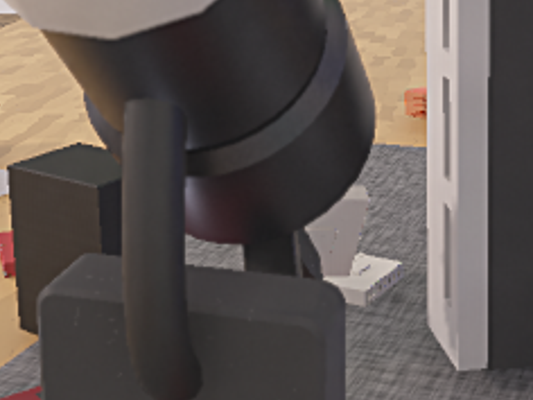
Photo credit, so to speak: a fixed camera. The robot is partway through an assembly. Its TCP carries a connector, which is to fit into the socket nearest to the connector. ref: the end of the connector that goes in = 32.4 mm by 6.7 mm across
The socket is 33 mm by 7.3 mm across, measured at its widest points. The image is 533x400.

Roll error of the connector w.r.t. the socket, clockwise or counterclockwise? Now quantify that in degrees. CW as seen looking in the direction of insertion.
22 degrees clockwise
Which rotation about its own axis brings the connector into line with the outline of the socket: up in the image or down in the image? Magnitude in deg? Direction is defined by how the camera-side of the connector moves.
22 degrees up
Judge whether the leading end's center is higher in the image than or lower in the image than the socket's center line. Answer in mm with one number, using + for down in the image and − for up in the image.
-9.0
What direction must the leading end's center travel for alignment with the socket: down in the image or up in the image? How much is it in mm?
9.0 mm down
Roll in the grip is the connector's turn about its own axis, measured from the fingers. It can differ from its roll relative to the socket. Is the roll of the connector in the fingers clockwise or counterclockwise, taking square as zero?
counterclockwise
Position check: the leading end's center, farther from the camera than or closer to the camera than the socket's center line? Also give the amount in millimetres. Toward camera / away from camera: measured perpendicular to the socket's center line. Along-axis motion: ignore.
Hard to tell from this view: somewhere between 8.0 mm closer and 4.0 mm farther. I'd look again from closer, or from another side.
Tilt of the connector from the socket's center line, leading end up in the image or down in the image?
down
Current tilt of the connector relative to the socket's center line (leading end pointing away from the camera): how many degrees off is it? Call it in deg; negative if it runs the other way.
7
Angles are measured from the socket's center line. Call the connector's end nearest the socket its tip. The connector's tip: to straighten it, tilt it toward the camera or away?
Toward, by 7°.
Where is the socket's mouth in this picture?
(447, 254)
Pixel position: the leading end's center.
(357, 232)
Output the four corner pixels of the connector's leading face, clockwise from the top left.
(365, 185), (370, 200), (349, 277), (345, 263)
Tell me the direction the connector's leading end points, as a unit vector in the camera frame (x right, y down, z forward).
[0.98, 0.05, 0.20]
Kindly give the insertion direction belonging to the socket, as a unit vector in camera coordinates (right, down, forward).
[0.99, -0.06, 0.11]
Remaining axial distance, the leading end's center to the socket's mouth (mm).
28.8 mm
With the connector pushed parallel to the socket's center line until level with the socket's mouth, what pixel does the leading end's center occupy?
(446, 225)
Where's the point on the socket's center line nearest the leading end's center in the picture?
(358, 261)
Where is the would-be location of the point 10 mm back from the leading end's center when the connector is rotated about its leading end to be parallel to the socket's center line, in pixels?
(326, 235)
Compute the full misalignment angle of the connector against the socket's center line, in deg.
8
